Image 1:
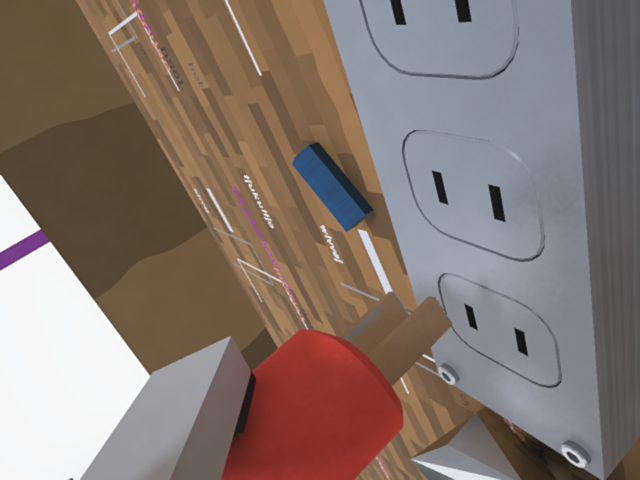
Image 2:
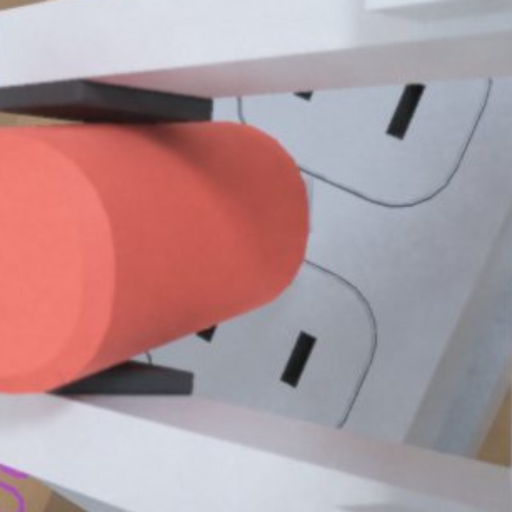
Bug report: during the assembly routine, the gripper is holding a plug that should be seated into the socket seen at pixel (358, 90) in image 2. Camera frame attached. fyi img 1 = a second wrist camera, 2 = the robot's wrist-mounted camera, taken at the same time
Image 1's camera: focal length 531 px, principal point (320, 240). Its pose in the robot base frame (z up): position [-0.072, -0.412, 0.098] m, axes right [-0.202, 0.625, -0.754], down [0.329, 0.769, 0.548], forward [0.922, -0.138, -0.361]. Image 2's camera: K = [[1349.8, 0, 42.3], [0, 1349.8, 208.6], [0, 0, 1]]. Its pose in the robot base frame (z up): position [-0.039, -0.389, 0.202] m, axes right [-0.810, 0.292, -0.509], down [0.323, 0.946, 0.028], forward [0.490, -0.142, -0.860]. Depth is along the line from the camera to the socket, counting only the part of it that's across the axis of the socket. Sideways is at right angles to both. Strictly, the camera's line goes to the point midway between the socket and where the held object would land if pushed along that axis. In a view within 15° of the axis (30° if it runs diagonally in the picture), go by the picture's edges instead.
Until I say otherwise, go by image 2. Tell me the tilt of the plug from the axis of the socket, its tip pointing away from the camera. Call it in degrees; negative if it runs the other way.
0
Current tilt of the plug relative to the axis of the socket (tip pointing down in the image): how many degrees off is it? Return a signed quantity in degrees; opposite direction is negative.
-3
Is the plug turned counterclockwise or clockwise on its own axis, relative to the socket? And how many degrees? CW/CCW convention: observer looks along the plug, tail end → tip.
21° counterclockwise
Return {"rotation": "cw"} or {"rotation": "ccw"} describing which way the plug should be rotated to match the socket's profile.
{"rotation": "cw"}
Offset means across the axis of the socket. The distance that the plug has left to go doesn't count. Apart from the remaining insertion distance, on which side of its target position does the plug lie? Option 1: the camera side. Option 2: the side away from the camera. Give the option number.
2
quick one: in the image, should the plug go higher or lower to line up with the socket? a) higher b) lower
a
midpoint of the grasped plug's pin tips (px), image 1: (420, 305)
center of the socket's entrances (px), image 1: (467, 195)
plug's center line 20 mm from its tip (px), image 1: (342, 380)
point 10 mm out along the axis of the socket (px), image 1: (428, 225)
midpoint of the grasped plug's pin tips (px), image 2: (254, 201)
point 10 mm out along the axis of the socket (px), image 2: (331, 86)
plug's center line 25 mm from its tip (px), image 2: (161, 220)
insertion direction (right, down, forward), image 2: [0.51, -0.03, 0.86]
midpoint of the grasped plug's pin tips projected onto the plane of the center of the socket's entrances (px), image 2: (300, 198)
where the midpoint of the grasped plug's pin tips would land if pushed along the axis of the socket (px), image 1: (474, 258)
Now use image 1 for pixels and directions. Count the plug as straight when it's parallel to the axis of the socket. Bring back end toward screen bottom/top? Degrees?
Toward screen top, 3°
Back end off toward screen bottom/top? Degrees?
Toward screen bottom, 3°
